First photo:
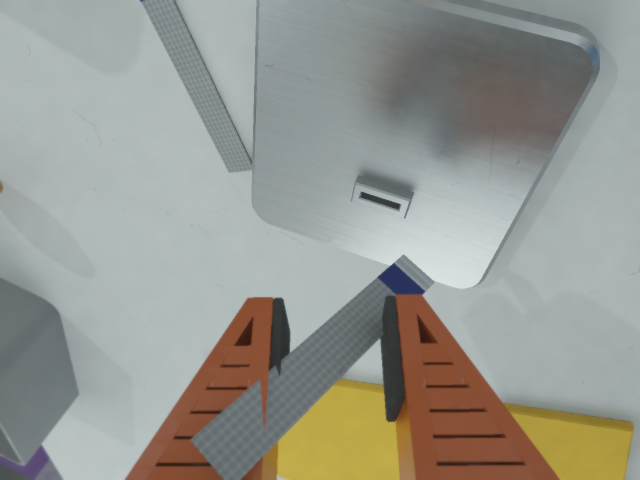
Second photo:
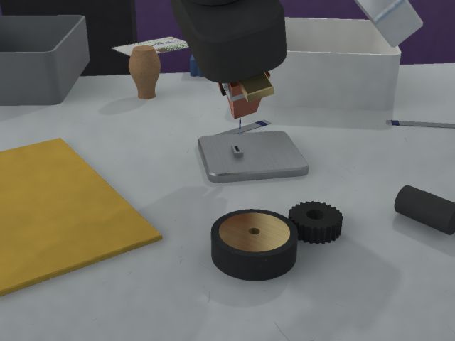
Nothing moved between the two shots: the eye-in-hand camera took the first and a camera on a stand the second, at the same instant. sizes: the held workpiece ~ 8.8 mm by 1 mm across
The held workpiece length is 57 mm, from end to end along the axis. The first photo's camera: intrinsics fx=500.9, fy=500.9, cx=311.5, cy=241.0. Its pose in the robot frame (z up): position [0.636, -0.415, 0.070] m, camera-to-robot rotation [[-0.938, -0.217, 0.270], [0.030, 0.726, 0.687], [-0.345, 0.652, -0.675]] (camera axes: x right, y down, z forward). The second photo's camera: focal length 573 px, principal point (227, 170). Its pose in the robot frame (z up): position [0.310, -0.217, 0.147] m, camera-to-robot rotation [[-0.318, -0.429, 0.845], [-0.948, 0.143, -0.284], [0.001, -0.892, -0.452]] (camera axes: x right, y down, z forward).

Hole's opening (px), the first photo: (379, 201)
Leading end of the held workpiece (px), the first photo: (418, 269)
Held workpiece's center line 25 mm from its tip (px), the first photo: (348, 334)
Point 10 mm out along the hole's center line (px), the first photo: (368, 228)
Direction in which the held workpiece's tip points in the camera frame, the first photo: [0.64, -0.44, 0.63]
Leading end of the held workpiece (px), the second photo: (239, 134)
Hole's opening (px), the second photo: (237, 148)
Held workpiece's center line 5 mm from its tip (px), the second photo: (239, 127)
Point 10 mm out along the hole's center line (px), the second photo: (237, 135)
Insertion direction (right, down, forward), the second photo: [0.00, 0.89, 0.45]
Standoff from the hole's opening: 16.2 mm
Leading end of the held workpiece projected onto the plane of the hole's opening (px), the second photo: (239, 156)
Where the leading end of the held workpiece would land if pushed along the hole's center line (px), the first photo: (432, 221)
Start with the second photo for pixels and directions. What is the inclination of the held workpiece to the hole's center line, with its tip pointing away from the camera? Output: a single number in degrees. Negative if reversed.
-21.1
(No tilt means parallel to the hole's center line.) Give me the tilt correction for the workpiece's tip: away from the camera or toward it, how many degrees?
Away from the camera, 21.1°
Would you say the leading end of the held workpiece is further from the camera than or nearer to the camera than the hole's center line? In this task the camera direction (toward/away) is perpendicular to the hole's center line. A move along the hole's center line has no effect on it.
Nearer
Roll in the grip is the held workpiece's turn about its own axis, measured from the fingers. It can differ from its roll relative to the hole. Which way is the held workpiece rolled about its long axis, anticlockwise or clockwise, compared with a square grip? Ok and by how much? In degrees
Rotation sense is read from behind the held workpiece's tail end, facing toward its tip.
26.5° clockwise
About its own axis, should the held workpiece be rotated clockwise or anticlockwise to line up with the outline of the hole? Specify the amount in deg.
12.3° anticlockwise
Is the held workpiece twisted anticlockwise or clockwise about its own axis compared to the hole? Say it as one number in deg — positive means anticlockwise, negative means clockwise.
-12.3
